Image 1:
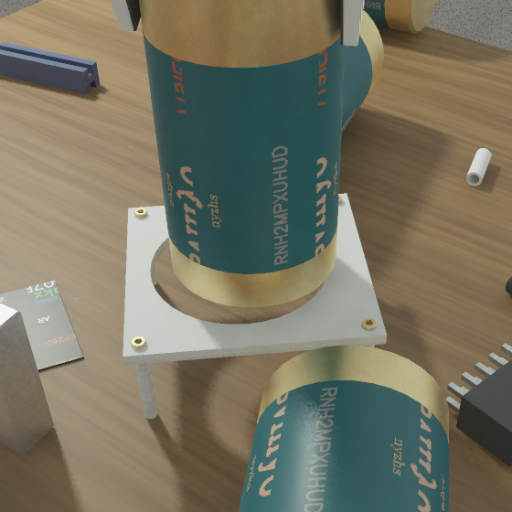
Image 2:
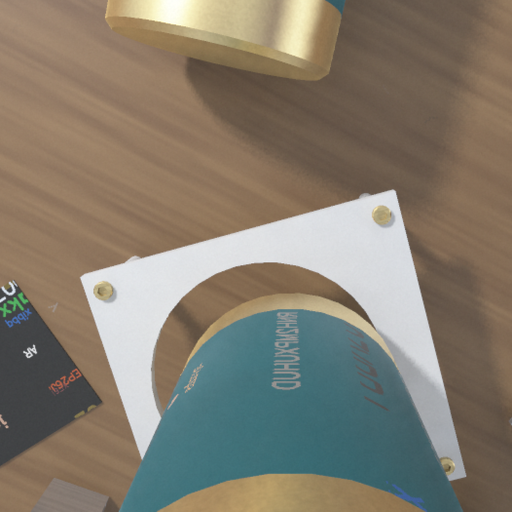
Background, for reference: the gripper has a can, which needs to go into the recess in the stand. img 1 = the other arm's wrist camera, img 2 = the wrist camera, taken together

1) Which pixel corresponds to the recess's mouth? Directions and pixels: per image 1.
[239, 264]
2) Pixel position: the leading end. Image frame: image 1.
[254, 257]
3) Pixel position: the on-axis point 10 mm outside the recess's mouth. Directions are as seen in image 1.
[238, 244]
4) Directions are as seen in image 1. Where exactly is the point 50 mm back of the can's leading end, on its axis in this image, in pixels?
[249, 142]
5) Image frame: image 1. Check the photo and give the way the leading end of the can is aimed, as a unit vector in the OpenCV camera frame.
[0.00, 0.72, 0.70]
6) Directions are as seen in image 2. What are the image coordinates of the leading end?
[291, 397]
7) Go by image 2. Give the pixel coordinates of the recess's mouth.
[268, 377]
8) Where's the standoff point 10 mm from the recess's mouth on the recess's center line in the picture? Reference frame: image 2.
[267, 391]
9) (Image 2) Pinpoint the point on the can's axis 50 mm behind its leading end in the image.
[291, 500]
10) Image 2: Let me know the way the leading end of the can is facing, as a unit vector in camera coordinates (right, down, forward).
[0.00, -0.16, 0.99]
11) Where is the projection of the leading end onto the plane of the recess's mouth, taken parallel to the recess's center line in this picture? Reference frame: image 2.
[291, 387]
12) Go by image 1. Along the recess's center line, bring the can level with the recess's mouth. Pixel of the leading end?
[254, 271]
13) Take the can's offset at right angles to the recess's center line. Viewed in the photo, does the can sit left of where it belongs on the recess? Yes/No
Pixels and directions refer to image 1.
No
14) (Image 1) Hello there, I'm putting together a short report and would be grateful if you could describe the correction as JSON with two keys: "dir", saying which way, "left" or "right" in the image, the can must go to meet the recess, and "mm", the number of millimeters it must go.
{"dir": "left", "mm": 5.8}
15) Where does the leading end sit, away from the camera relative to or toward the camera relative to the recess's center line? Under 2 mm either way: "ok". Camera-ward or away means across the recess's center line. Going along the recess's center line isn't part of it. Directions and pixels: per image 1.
Toward
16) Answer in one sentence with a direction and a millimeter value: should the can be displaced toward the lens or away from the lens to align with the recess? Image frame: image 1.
It should be displaced 4.7 mm away from the lens.
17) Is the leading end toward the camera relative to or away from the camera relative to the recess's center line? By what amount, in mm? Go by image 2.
Away, 3.0 mm
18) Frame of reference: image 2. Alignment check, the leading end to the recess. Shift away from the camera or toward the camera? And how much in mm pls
Toward, 3.0 mm
